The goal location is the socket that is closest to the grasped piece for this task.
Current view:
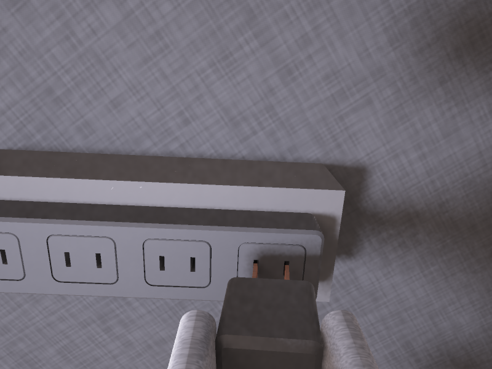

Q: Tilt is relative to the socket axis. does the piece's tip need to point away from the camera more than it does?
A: yes

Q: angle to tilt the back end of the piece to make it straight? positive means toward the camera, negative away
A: +3°

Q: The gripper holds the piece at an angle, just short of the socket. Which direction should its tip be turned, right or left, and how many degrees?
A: Left, 5 degrees
